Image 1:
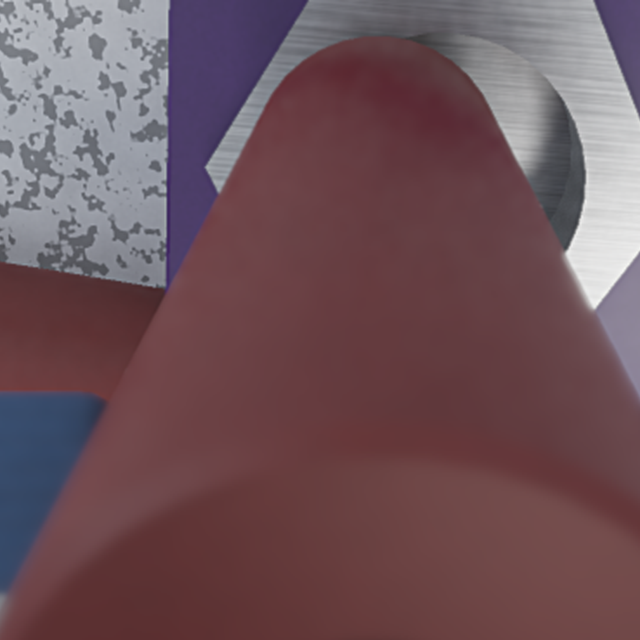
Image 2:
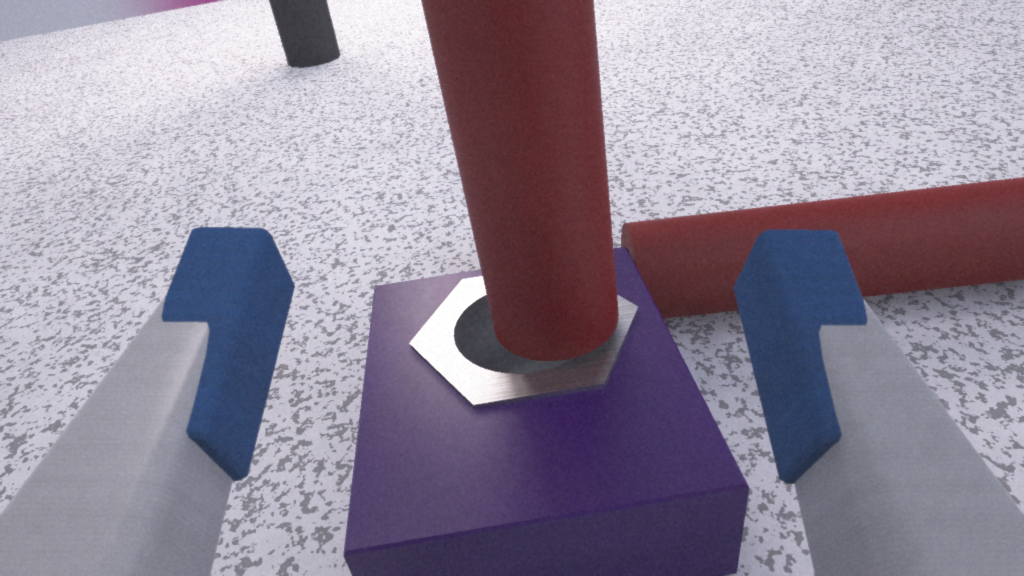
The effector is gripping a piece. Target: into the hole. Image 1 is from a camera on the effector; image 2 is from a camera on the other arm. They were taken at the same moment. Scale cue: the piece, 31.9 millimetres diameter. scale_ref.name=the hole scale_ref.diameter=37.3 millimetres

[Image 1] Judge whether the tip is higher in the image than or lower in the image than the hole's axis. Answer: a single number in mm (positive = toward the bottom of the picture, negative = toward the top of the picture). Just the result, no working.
-2.5
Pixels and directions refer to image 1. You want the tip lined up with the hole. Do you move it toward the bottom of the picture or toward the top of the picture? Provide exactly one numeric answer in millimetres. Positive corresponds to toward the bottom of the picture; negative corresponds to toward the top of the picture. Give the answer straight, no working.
2.5
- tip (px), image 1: (377, 169)
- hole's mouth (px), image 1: (439, 187)
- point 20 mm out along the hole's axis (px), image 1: (438, 221)
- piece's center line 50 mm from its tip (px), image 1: (376, 269)
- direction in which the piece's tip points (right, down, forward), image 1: [0.00, -0.42, 0.91]
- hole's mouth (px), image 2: (524, 324)
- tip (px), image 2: (555, 318)
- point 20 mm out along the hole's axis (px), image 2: (516, 259)
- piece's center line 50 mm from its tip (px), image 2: (527, 134)
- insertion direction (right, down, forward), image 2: [0.11, 0.82, 0.56]
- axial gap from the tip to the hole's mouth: 1.7 mm
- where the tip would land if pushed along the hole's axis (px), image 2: (556, 324)
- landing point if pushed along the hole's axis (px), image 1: (377, 166)
